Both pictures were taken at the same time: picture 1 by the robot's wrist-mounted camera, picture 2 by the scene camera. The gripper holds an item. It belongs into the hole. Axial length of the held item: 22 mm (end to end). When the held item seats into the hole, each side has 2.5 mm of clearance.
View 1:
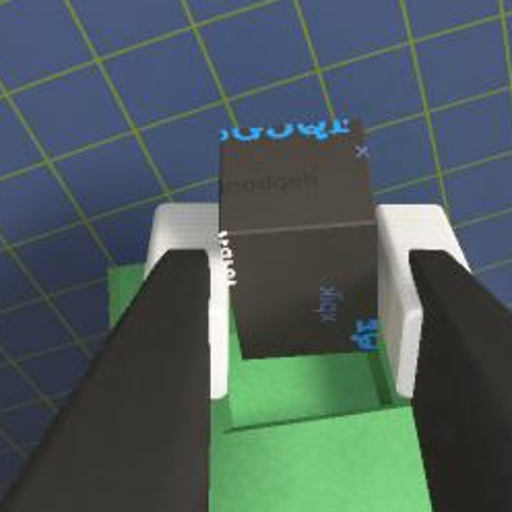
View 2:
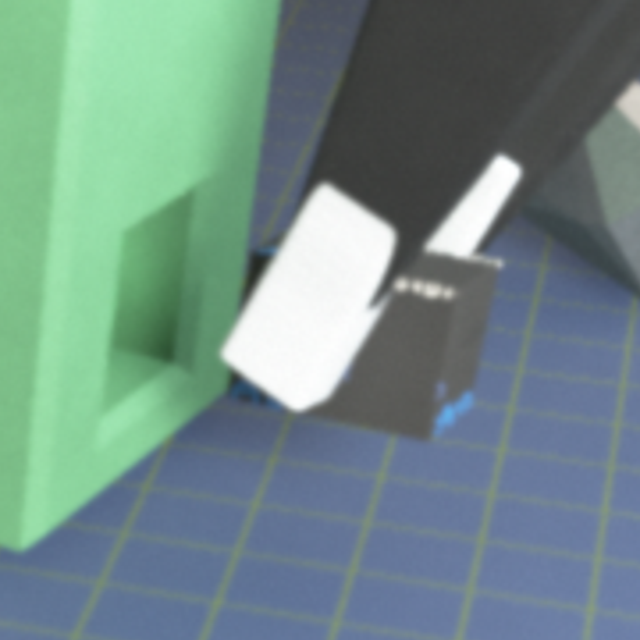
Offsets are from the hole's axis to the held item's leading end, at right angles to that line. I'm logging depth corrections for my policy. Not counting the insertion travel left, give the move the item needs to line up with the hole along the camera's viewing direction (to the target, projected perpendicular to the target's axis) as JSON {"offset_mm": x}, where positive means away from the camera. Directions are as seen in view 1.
{"offset_mm": 2.8}
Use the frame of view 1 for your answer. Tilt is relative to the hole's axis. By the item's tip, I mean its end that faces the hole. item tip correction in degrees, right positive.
-4
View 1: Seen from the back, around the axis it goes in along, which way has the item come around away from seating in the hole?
Clockwise
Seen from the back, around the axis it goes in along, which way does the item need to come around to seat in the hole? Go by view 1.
Counterclockwise
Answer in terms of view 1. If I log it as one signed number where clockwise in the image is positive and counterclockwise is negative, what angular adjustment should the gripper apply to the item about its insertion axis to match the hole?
-7°
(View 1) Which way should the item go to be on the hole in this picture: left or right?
left
